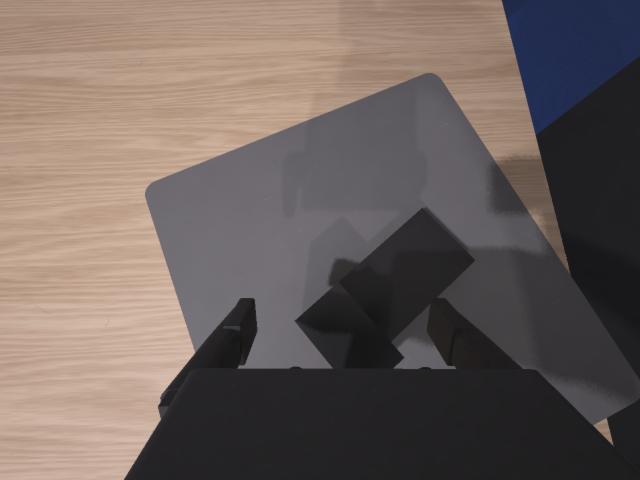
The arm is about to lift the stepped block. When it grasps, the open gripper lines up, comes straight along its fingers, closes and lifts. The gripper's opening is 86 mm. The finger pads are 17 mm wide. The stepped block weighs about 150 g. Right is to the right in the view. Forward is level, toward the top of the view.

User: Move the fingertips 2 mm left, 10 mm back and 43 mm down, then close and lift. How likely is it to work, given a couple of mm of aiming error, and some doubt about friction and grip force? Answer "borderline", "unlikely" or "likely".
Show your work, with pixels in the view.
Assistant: Open fingertips: [268, 327] and [399, 327]
Their height above the table: 34 mm
Way in: clear.
The fingers overlap it by 25 mm from their tips.
Width at the pads: 52 mm
Once gripped, the pads press on it head-on.
Weight: about 150 g
Center of mass: [369, 308]
The pads can hold that.
Answer: likely

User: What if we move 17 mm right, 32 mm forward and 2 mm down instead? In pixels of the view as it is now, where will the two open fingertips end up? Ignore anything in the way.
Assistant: [292, 252] and [453, 252]

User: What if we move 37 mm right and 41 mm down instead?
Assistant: [328, 311] and [460, 311]

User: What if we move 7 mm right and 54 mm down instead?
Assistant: [285, 310] and [407, 310]

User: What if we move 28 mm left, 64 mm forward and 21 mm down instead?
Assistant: [226, 208] and [361, 208]
